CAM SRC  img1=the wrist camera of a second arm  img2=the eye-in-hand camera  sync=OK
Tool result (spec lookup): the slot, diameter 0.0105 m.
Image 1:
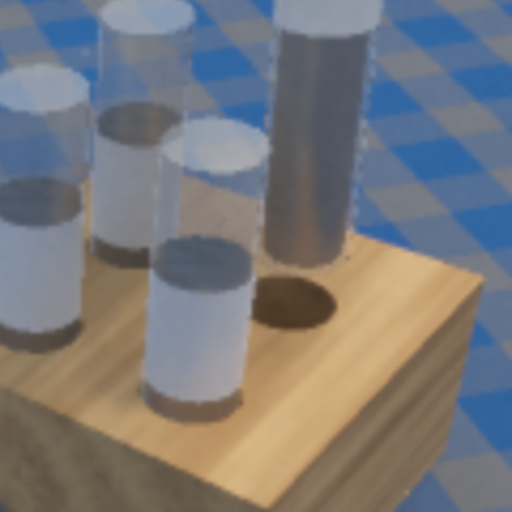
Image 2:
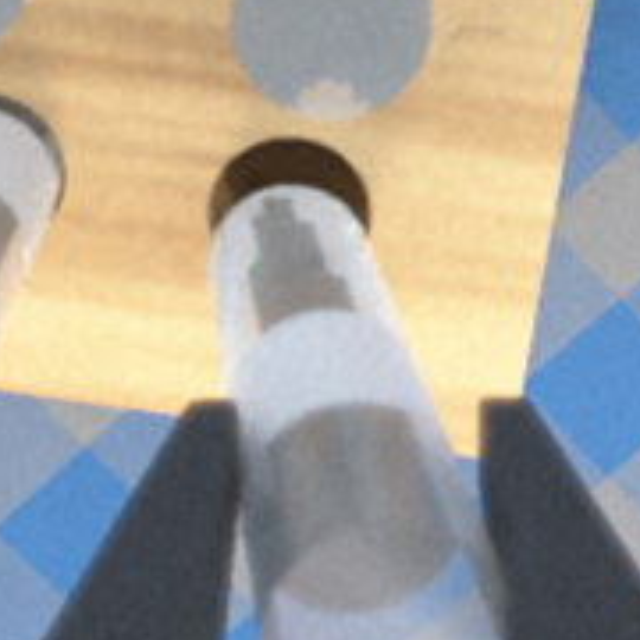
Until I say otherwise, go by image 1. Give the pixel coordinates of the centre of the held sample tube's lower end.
(301, 258)

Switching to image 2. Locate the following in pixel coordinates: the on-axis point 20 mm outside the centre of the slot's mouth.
(280, 327)

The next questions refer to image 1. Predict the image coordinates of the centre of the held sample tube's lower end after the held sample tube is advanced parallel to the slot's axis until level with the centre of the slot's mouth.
(294, 303)

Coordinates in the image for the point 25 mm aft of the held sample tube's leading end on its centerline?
(324, 35)

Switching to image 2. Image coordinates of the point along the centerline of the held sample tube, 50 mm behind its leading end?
(379, 604)

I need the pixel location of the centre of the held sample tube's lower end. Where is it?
(288, 260)

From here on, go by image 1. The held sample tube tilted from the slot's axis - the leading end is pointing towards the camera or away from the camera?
towards

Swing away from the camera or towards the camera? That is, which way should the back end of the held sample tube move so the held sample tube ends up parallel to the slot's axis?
towards

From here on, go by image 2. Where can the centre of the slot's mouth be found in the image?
(289, 215)

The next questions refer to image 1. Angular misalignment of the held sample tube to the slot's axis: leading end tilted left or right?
right

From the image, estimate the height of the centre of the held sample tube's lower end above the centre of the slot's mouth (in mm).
6.1 mm

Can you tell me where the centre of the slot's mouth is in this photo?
(286, 302)

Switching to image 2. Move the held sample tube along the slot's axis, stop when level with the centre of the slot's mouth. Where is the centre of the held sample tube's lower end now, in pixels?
(291, 228)

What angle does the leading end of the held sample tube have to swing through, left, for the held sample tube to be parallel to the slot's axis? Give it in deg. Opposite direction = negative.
-5

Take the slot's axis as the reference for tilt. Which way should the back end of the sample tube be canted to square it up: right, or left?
It should be canted left.
